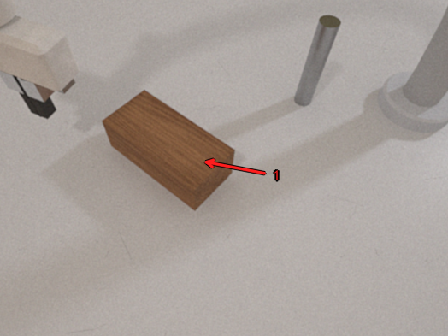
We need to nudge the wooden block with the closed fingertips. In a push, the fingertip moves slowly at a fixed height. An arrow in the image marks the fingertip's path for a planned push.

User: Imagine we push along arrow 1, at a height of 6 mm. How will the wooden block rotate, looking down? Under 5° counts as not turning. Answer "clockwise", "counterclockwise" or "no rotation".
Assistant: clockwise
